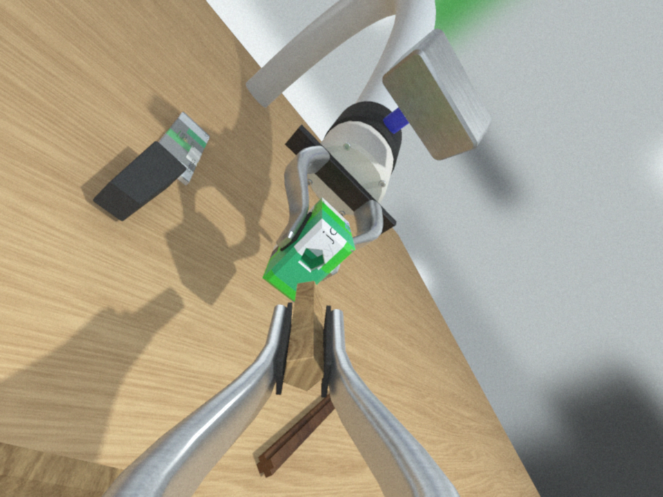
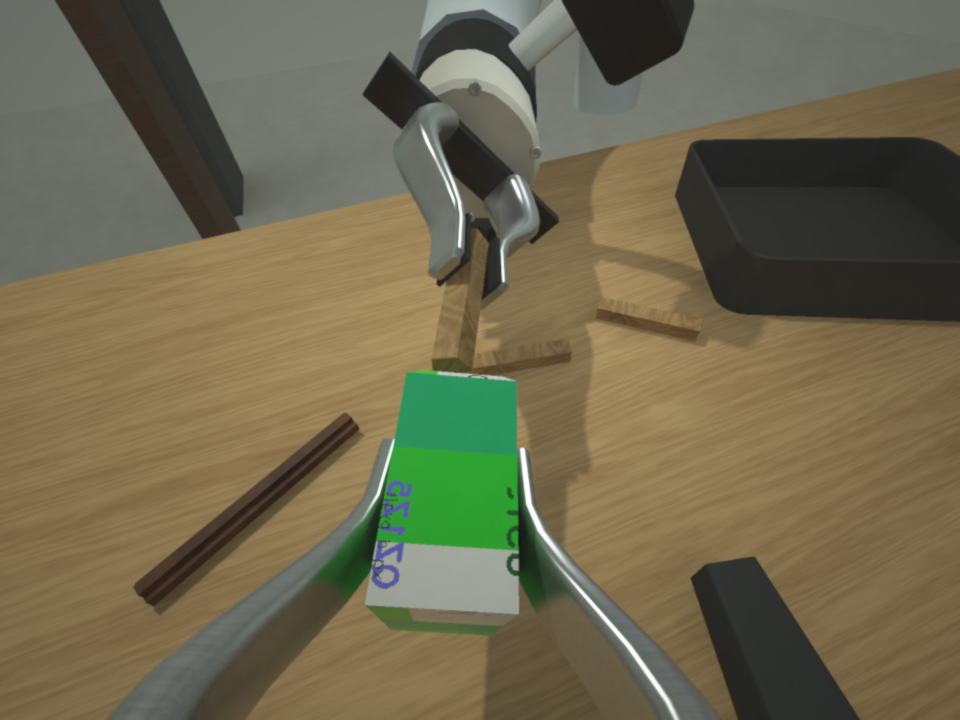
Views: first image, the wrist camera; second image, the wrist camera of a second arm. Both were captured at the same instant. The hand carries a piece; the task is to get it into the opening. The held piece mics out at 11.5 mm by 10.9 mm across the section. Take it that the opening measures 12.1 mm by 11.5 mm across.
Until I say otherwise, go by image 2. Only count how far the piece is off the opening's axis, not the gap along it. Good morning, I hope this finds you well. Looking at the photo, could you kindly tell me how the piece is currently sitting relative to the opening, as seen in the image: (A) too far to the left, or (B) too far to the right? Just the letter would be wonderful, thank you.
A

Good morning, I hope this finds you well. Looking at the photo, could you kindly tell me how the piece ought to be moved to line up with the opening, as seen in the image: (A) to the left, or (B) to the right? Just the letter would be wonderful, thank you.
B

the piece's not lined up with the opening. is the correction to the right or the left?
to the right

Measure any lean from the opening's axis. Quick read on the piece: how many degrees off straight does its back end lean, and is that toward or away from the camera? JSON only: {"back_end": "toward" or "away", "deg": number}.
{"back_end": "toward", "deg": 5}

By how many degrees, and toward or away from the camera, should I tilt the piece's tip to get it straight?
5 degrees, toward the camera.

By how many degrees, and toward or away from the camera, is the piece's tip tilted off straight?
5 degrees, away from the camera.

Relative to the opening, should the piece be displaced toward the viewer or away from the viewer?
Toward the viewer

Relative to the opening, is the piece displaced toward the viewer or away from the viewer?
Away from the viewer

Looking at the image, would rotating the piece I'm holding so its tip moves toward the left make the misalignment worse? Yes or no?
Yes

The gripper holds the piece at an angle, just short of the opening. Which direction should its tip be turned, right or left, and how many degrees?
Right, 3 degrees

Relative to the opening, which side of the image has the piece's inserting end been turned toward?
Left
